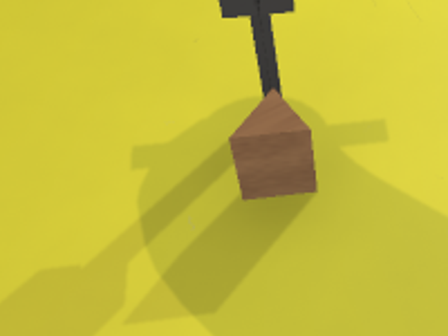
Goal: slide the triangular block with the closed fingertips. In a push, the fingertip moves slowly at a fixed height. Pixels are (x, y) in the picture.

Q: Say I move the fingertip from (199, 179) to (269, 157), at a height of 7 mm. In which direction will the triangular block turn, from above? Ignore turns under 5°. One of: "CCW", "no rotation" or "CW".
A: CW
